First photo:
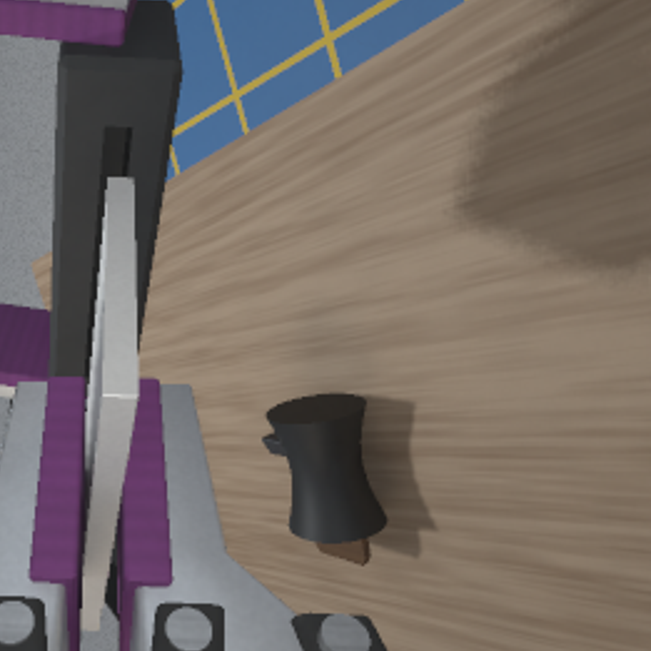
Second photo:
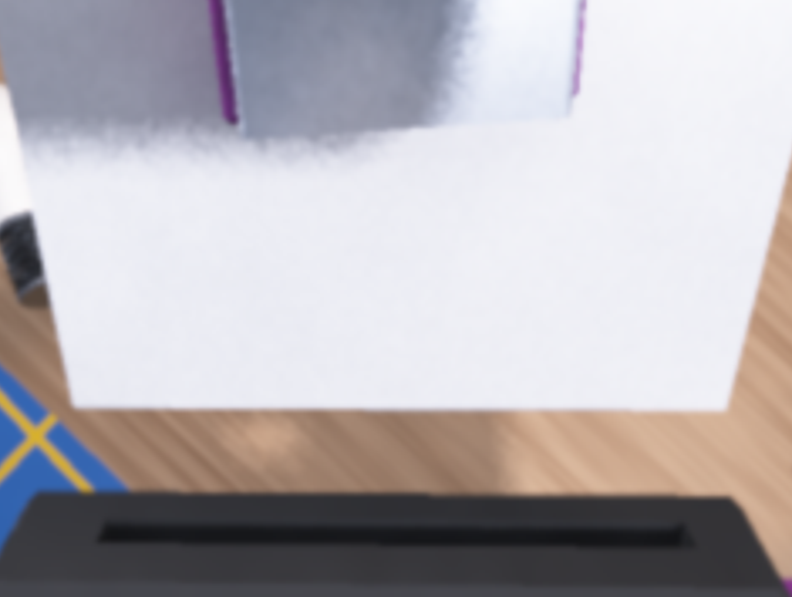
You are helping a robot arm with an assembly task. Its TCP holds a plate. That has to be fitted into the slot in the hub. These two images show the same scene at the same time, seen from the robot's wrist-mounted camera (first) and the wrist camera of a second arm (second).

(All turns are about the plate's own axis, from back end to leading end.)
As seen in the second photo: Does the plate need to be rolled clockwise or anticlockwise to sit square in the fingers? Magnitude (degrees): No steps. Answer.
4° anticlockwise
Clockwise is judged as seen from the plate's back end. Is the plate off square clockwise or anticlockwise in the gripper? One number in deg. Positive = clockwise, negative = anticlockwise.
4
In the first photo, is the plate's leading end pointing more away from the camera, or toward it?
away
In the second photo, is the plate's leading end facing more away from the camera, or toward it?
away
